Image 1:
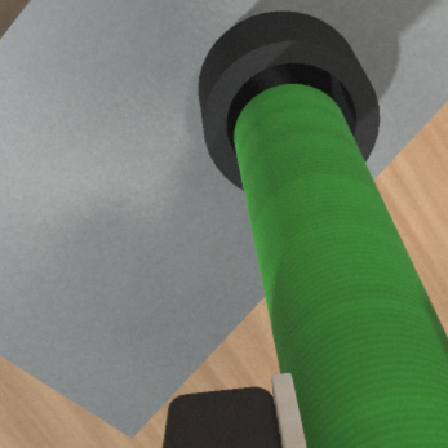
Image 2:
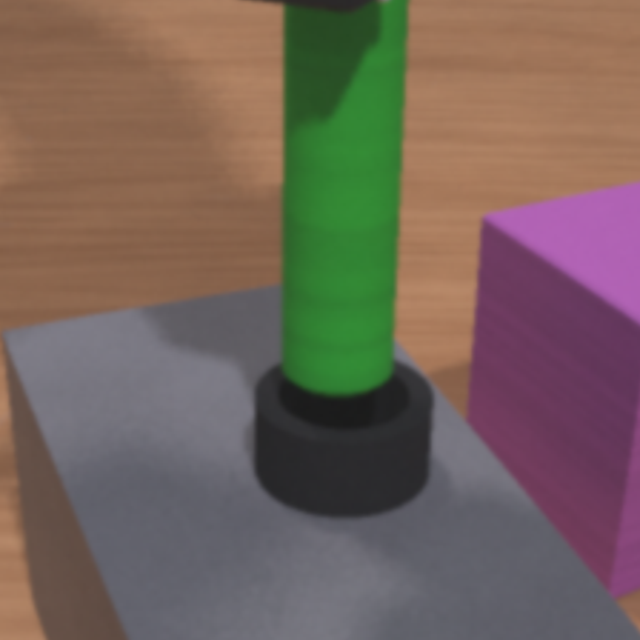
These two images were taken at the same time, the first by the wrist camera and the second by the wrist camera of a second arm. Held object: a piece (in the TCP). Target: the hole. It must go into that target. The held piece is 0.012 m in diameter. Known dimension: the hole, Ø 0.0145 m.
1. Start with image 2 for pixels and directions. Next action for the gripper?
It's lined up and straight, so slide it straight in.
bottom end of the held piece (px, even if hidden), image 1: (288,130)
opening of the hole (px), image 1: (291,123)
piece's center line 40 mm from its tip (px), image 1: (379,406)
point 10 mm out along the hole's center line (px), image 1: (306,168)
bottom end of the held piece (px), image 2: (337,373)
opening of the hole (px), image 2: (344,394)
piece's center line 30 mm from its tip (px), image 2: (343,111)
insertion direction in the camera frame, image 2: [-0.01, 0.82, 0.58]
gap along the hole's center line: 2.8 mm
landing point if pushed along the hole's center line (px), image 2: (336,395)
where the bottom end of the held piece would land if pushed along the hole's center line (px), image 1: (284,119)
